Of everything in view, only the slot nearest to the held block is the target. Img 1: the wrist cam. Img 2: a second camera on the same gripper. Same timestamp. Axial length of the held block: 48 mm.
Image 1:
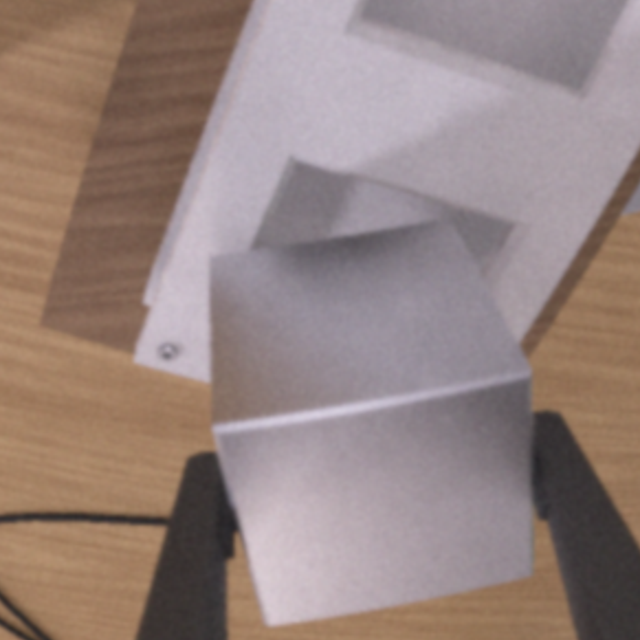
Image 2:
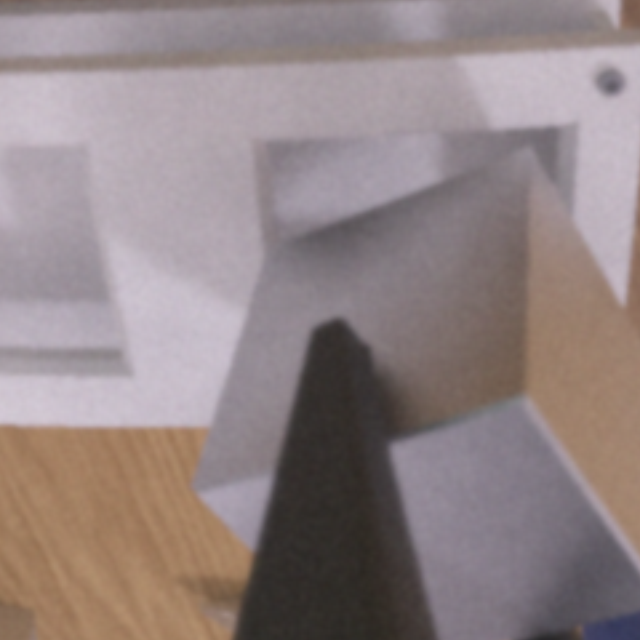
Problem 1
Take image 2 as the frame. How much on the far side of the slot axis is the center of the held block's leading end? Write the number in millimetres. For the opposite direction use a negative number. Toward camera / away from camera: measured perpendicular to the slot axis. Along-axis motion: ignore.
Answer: 3.2

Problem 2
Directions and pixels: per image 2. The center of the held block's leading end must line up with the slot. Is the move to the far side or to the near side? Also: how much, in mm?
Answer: 3.2 mm to the near side

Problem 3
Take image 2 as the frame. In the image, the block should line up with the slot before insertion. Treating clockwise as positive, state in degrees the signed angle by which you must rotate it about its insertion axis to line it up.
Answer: +28°

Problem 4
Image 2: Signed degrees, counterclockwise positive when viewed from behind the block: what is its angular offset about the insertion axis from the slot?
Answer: +28

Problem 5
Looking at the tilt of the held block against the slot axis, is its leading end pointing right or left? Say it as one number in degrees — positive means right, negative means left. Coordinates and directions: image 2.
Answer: 10

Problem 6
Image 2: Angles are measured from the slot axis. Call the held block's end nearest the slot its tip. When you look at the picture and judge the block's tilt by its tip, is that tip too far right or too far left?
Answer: The tip is too far right.
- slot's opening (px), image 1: (365, 290)
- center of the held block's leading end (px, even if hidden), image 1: (343, 336)
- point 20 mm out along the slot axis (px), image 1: (375, 363)
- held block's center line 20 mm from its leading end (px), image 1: (359, 400)
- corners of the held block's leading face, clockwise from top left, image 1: (213, 257), (445, 219), (459, 401), (250, 437)
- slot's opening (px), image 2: (419, 258)
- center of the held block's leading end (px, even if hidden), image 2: (463, 300)
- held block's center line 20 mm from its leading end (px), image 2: (454, 395)
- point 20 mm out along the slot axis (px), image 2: (430, 347)
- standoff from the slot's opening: 7.6 mm
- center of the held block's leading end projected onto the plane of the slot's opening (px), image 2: (457, 268)
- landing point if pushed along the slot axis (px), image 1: (340, 309)

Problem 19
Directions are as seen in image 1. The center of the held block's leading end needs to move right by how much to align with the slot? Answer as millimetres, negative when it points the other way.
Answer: 5.0

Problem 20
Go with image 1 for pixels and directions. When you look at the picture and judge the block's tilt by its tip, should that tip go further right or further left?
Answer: The tip should go further right.
